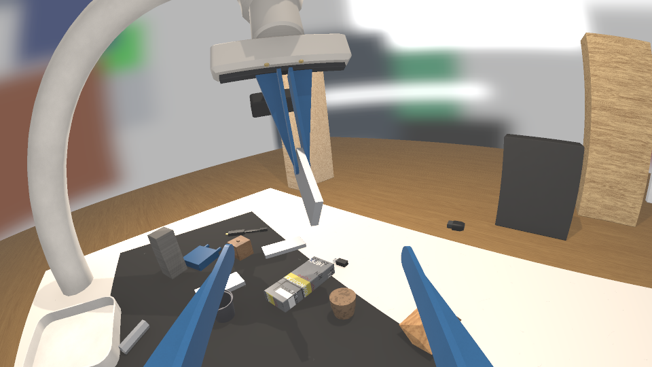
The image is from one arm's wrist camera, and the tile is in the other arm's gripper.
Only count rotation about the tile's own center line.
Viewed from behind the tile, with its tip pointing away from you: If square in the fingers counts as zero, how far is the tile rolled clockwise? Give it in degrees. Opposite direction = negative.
-7
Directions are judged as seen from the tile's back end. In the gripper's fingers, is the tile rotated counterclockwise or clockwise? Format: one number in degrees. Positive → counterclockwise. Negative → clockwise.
7
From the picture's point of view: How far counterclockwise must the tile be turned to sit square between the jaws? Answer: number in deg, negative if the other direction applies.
7
